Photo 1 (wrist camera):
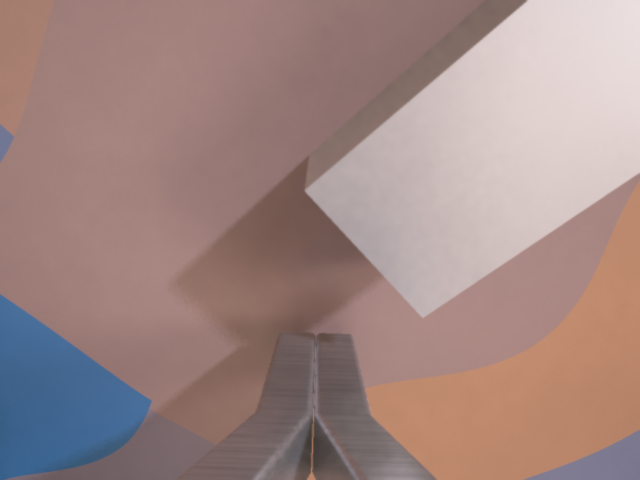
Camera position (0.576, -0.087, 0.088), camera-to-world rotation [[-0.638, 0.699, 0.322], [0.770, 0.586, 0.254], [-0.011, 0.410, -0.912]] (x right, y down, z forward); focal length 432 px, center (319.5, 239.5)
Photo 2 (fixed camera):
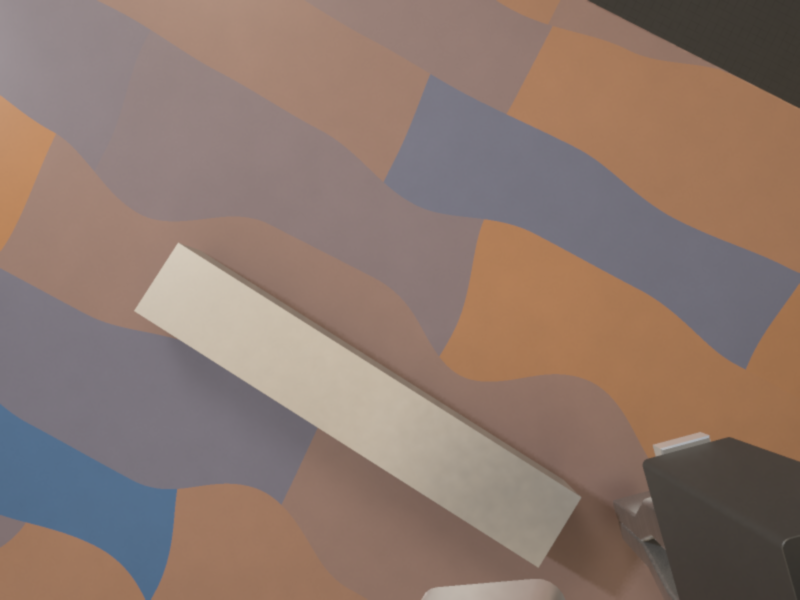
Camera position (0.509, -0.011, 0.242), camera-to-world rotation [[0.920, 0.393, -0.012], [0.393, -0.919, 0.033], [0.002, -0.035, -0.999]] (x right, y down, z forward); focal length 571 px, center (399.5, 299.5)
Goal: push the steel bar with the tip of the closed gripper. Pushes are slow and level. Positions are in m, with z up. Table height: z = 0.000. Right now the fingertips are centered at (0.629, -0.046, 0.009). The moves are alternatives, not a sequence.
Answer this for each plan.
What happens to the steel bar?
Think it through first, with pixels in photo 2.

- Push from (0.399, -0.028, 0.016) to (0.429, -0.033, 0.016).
Center of mass: (358, 399)
Path: (126, 250) to (190, 290)
Looking along the push, its line passes 0.001 m left of the center of mass.
That leaves almost no lever to turn it.
Answer: It slides along with almost no turn.

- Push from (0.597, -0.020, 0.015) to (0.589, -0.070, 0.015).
Center of mass: (358, 399)
Path: (595, 428) to (528, 537)
Looking along the push, its line passes 0.085 m left of the center of mass.
Pushing on the left turns it clockwise.
Answer: It slides, and turns clockwise by about 15° (seen from above).

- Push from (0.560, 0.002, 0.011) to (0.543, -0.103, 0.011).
Center of mass: (358, 399)
Path: (527, 339) to (387, 564)
Looking along the push, its line passes 0.045 m left of the center of mass.
Pushing on the left turns it clockwise.
Answer: It slides, and turns clockwise by about 40° (seen from above).
